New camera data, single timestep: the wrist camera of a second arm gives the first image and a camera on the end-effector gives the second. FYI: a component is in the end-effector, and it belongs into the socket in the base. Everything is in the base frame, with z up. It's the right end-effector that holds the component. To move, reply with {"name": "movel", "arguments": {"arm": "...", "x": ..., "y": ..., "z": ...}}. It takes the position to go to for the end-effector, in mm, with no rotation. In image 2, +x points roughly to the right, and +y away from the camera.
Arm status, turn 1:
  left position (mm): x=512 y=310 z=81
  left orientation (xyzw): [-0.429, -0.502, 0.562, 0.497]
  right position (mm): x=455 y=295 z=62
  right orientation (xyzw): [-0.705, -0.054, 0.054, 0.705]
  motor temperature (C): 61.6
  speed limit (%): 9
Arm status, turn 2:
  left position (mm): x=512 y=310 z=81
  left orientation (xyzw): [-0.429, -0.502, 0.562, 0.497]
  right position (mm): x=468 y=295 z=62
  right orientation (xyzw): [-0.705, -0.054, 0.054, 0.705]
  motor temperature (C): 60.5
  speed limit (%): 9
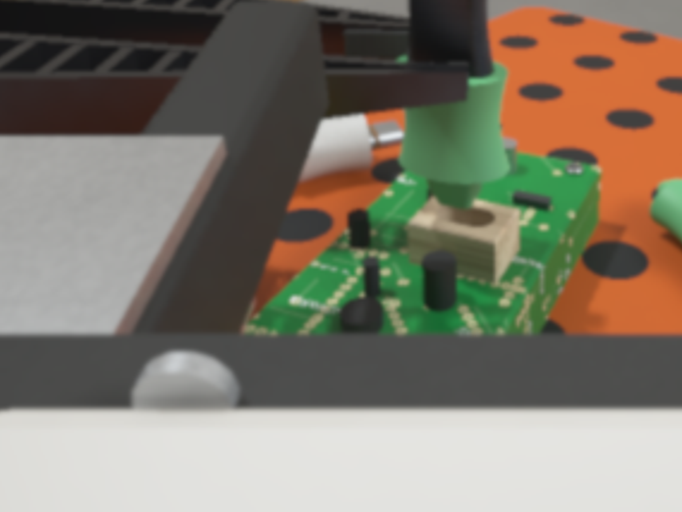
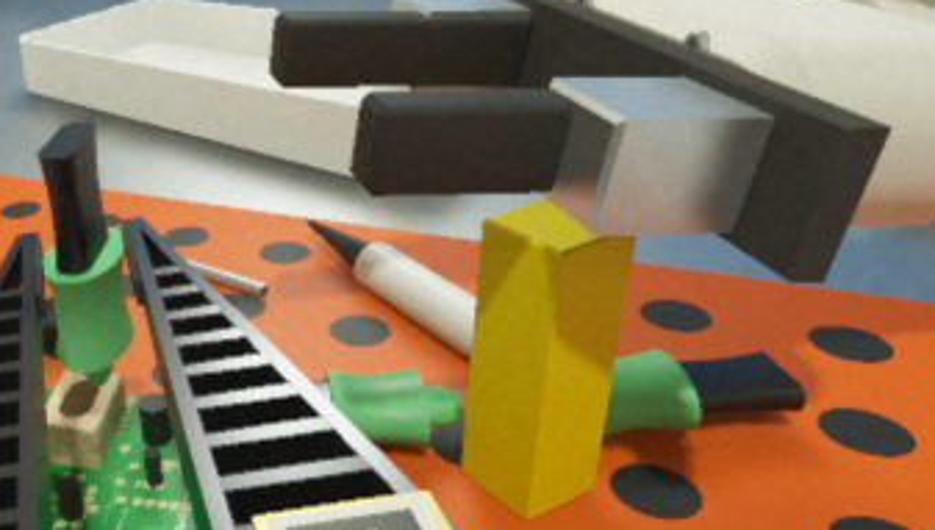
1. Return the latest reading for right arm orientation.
[-0.705, -0.054, 0.054, 0.705]

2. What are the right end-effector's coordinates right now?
x=468 y=295 z=62

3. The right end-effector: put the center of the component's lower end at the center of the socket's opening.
{"name": "movel", "arguments": {"arm": "right", "x": 463, "y": 296, "z": 56}}

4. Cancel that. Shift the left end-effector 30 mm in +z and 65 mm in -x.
{"name": "movel", "arguments": {"arm": "left", "x": 447, "y": 310, "z": 111}}
